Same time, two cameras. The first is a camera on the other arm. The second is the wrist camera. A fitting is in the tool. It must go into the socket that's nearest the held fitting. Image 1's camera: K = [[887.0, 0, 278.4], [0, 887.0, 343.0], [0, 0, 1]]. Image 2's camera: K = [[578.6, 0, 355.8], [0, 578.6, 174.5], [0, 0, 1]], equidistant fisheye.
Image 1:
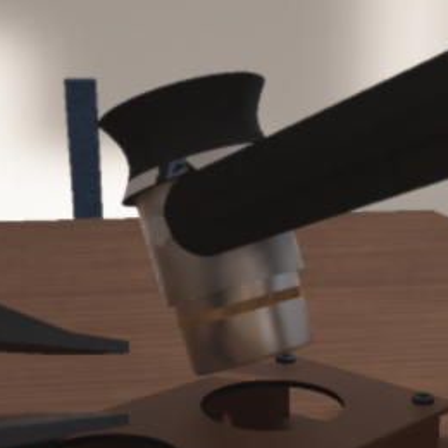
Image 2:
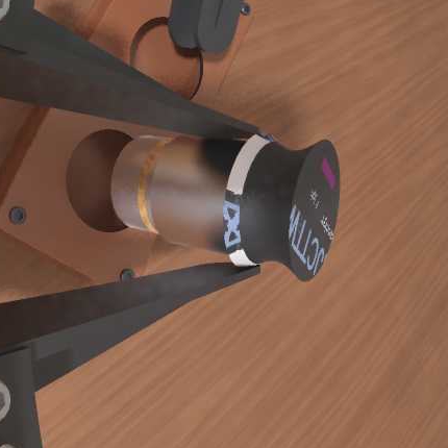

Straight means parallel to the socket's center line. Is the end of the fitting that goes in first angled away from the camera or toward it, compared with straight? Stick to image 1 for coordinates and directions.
toward

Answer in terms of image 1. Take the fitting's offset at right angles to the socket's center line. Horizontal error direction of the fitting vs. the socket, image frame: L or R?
L

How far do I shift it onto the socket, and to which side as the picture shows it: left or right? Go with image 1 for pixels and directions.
4 mm to the right

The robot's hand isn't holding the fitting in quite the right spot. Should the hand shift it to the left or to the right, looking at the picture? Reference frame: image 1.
It should shift it to the right.

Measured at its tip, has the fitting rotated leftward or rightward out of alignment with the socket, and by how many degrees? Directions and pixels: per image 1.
Rightward, 16°

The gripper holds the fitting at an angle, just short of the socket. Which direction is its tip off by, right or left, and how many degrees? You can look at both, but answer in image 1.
Right, 16 degrees

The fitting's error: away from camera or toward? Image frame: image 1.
Away from the camera.
